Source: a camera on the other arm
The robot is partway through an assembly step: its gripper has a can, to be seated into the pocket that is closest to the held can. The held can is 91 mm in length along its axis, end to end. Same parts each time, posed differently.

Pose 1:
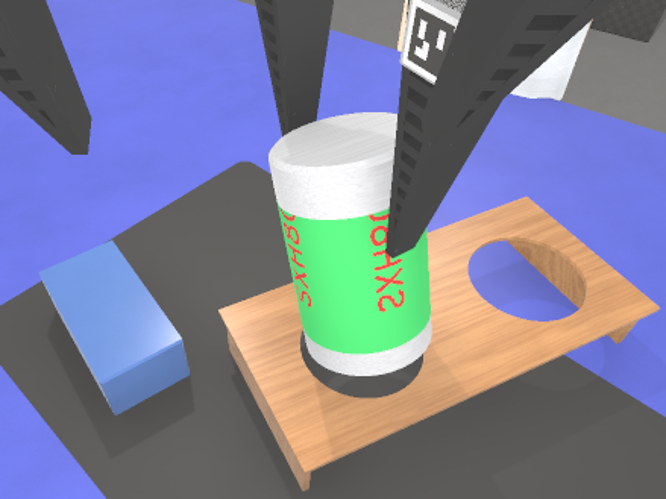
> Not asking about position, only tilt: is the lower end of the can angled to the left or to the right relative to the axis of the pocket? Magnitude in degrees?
14° right

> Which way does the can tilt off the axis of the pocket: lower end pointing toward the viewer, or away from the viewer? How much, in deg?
13° toward

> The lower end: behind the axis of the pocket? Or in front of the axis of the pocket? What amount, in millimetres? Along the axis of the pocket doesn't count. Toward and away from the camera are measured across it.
1.6 mm in front

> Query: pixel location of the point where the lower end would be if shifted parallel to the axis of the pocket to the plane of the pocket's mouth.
(365, 348)

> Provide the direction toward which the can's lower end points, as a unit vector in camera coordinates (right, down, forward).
[0.21, 0.81, 0.55]

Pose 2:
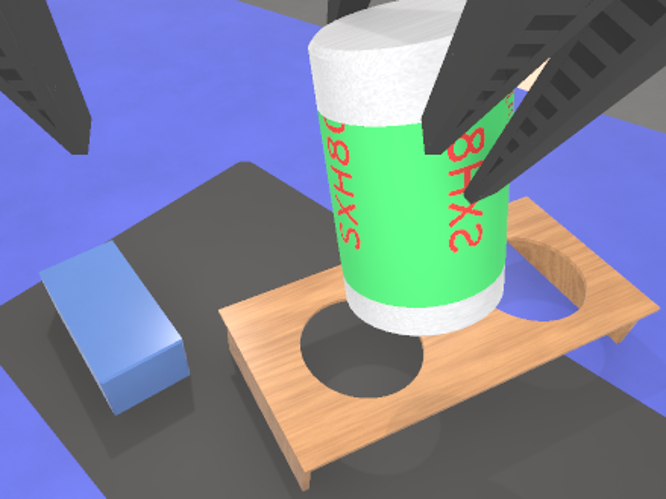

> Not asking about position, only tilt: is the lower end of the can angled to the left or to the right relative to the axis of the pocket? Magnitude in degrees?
14° right

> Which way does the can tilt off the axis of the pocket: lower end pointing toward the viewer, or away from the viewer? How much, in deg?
9° toward

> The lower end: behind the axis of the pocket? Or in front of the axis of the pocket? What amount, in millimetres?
10.2 mm in front

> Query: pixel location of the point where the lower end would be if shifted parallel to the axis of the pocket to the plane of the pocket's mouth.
(397, 372)

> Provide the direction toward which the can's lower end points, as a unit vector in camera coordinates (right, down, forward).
[0.22, 0.78, 0.59]

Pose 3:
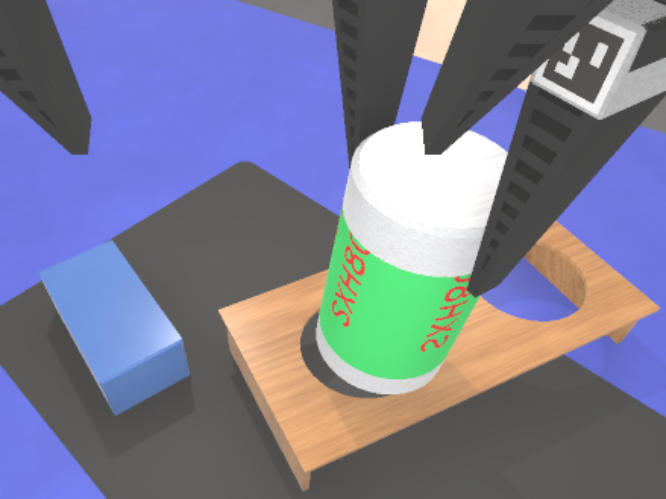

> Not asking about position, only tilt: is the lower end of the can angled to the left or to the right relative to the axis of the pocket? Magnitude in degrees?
4° left

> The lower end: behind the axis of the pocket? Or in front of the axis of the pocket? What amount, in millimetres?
5.9 mm in front

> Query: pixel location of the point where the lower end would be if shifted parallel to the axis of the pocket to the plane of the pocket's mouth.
(374, 358)

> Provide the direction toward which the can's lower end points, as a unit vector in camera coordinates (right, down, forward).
[-0.04, 0.62, 0.78]

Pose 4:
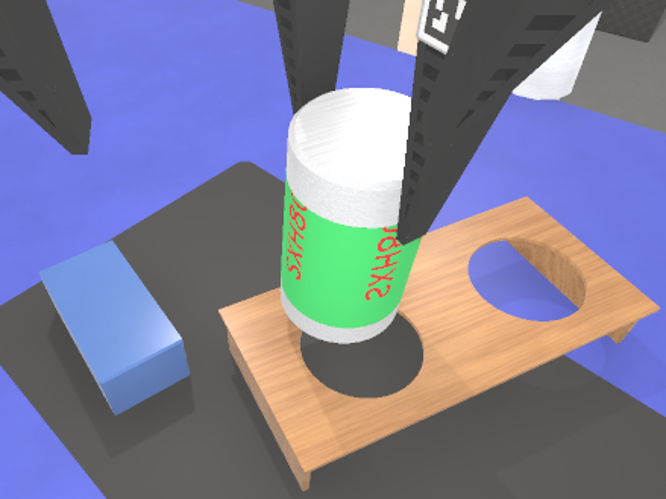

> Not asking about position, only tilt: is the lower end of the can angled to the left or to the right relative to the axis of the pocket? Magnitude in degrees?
2° left

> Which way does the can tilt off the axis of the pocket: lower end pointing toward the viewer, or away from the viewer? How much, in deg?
3° away

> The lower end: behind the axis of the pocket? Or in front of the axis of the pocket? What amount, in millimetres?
17.0 mm behind

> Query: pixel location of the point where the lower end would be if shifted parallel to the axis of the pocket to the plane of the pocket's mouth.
(336, 311)

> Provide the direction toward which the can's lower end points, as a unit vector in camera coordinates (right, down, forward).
[0.00, 0.60, 0.80]

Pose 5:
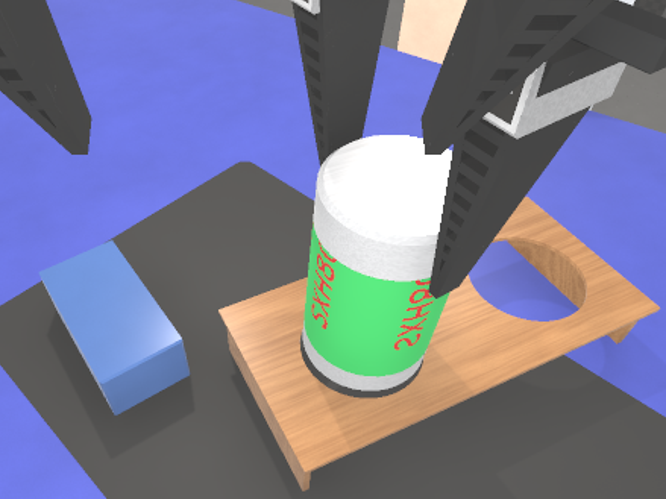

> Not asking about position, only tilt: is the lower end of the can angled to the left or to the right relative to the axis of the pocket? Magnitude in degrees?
2° left

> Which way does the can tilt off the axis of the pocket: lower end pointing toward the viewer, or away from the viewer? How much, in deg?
1° away

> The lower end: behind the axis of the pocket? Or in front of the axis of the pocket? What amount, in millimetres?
0.1 mm behind

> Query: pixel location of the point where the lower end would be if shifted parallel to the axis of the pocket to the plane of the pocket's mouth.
(361, 344)

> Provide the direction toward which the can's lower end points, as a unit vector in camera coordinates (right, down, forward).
[0.01, 0.62, 0.79]

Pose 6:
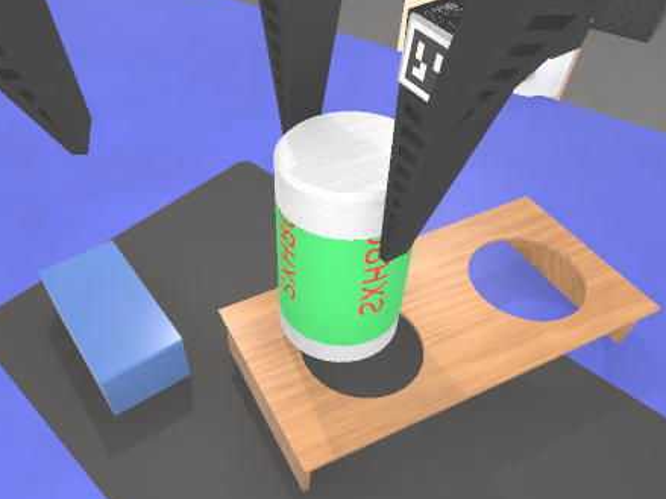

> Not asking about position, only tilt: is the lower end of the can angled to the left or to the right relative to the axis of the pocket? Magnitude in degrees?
2° right

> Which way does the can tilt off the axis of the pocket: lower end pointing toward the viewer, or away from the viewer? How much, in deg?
2° toward

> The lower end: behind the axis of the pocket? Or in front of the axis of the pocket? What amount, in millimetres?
11.5 mm behind

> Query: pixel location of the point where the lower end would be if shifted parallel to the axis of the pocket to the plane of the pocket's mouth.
(337, 320)

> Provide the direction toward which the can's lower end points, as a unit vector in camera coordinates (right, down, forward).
[0.06, 0.67, 0.74]

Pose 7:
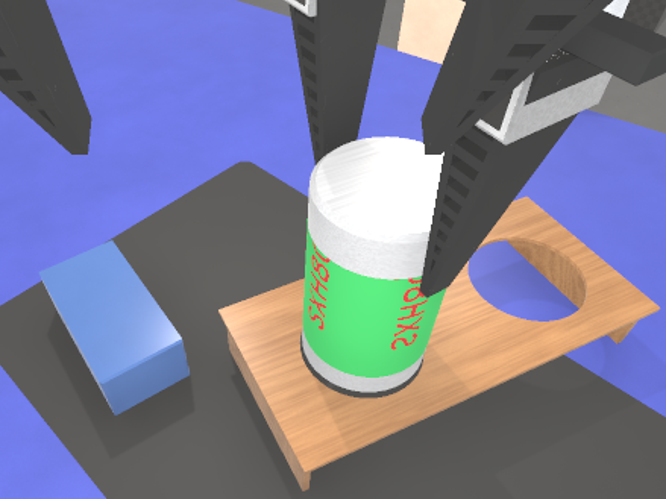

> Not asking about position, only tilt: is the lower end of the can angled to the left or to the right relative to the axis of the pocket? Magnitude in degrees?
0°

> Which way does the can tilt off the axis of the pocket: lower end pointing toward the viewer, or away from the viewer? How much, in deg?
0°

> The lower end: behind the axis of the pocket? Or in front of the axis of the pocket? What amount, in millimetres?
0.0 mm

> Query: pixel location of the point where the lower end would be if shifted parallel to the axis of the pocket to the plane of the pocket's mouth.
(361, 344)

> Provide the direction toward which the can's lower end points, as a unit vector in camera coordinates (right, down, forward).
[0.03, 0.64, 0.77]

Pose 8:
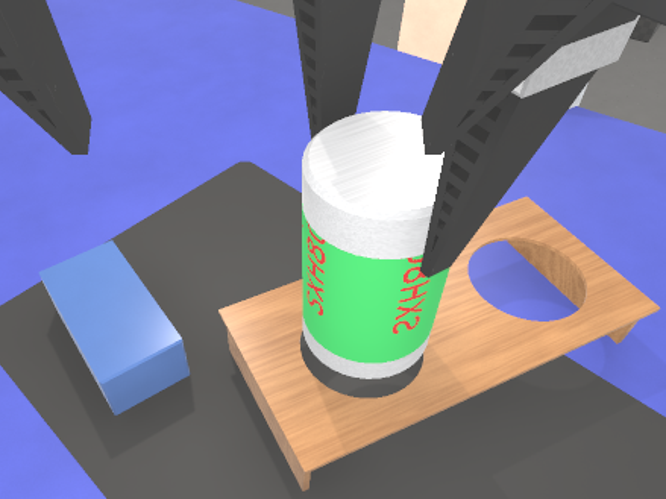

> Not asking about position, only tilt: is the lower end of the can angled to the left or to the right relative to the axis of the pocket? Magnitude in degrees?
2° right

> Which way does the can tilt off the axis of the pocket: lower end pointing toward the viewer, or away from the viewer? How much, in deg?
1° away

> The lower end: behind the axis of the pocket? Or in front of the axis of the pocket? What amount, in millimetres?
0.2 mm behind

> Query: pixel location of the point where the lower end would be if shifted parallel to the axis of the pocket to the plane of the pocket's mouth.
(361, 344)

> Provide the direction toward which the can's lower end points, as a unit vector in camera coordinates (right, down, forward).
[0.07, 0.63, 0.78]
